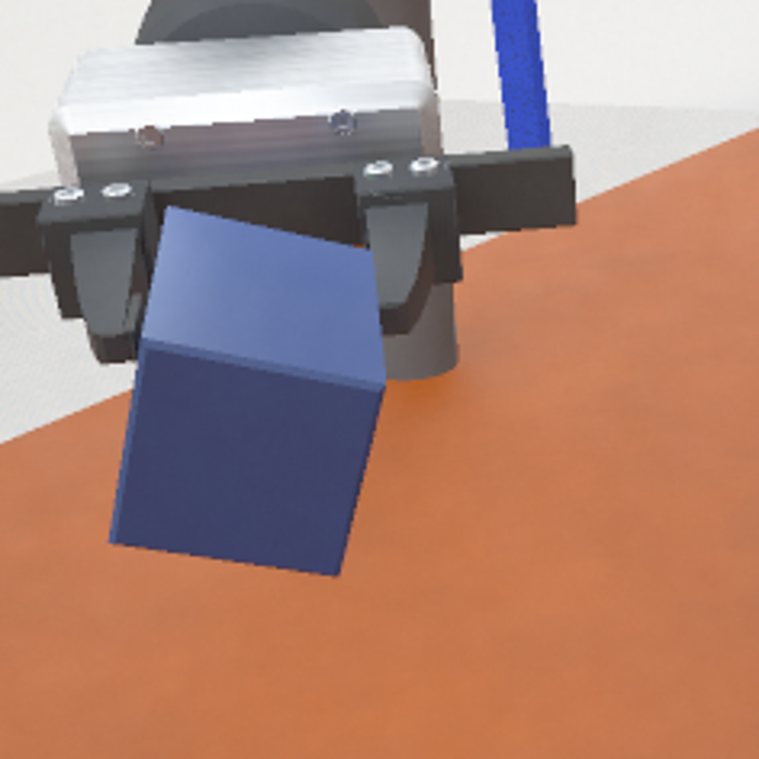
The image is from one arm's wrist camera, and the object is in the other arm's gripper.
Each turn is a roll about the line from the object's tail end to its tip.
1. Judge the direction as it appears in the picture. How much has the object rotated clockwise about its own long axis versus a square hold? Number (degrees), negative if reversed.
19
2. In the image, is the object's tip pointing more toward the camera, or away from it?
toward
